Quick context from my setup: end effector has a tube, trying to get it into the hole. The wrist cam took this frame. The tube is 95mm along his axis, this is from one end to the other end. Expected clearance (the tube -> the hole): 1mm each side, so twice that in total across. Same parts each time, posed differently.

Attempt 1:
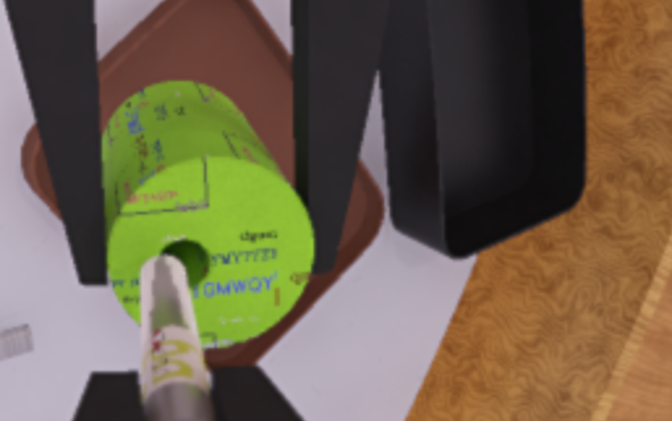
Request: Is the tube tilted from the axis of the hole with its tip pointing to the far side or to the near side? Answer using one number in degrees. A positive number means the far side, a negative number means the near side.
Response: 9
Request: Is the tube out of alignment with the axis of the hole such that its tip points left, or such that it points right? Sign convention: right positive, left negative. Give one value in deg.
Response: 1
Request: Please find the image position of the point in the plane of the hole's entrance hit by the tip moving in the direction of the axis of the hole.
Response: (160, 267)
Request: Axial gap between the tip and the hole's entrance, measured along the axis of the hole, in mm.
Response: 4.8 mm

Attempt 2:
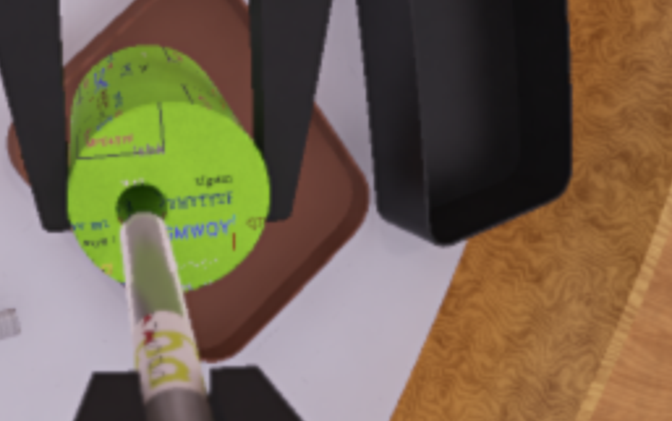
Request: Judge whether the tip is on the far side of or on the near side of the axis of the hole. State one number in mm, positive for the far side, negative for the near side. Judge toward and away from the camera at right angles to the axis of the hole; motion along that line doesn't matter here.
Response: -0.1
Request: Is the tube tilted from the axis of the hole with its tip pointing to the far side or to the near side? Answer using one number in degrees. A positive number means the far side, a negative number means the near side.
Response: 0
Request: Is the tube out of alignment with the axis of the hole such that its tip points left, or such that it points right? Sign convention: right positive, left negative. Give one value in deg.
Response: 0
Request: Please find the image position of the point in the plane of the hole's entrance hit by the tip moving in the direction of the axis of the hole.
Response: (139, 209)
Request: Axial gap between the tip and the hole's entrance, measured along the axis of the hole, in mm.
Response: 14.5 mm
